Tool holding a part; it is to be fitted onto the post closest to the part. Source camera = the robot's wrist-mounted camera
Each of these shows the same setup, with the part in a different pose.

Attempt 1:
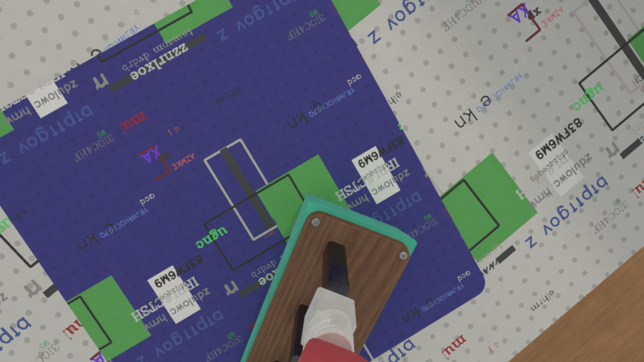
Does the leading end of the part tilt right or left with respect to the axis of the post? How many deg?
right, 1°

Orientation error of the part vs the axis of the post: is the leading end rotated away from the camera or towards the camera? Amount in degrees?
away, 3°

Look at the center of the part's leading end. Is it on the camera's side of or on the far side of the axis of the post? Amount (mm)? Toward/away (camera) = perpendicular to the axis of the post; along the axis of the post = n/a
camera's side, 1 mm
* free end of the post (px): [335, 292]
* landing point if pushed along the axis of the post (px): [329, 290]

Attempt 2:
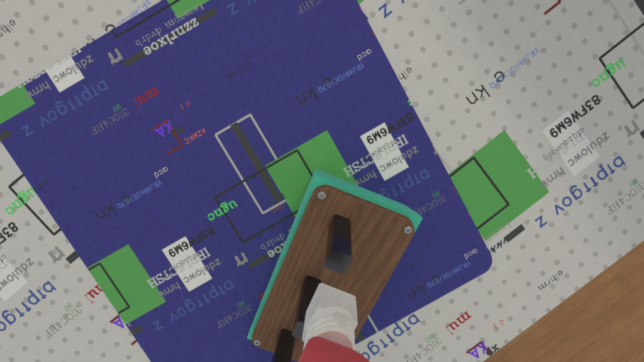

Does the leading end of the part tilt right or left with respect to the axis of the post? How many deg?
left, 1°

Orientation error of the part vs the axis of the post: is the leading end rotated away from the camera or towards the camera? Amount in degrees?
away, 3°

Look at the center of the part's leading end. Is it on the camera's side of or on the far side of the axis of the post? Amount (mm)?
far side, 7 mm
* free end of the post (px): [338, 262]
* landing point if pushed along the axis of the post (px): [332, 274]
